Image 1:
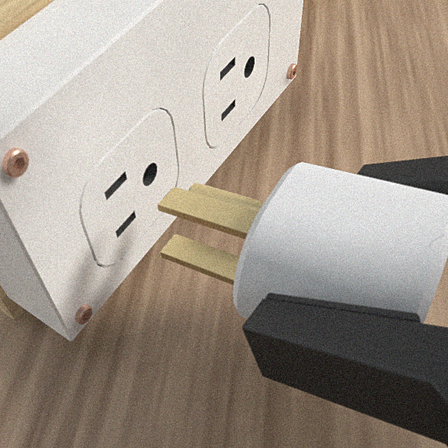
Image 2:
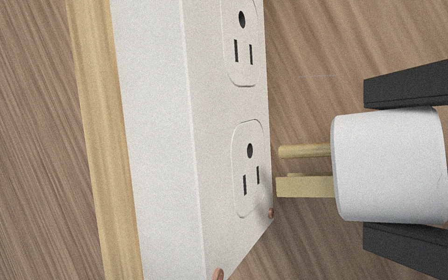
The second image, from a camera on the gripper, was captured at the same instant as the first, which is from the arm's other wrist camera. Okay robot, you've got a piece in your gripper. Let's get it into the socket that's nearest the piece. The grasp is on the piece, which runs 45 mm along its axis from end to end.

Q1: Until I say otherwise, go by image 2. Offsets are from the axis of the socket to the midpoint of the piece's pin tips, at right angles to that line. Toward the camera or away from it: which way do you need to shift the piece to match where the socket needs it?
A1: Away
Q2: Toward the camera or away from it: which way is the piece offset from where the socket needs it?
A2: Toward
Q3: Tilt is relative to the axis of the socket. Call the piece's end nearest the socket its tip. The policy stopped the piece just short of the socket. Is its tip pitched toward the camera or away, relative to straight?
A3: Its tip is pitched away from the camera.
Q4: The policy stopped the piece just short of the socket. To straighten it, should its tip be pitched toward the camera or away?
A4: Its tip should be pitched toward the camera.
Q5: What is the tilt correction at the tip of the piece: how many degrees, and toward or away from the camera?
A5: 2° toward the camera
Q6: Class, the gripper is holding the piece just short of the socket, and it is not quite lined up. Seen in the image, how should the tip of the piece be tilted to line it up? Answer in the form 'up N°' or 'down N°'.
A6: up 5°
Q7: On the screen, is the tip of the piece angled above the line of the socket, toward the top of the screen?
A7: No
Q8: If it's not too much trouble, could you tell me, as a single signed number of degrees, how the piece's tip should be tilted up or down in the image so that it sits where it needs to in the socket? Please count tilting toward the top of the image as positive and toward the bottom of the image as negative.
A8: +5°
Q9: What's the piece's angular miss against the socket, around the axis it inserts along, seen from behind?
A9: 9 degrees clockwise
